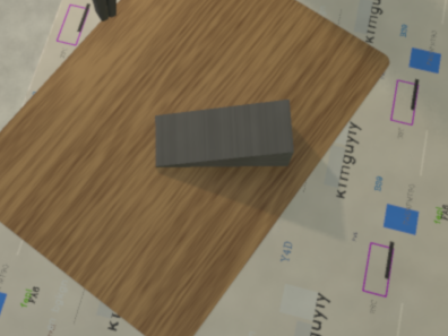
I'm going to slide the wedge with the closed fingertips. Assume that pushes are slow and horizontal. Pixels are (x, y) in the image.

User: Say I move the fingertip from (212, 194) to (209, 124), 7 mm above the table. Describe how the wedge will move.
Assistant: It slides, and turns clockwise by about 40° (seen from above).
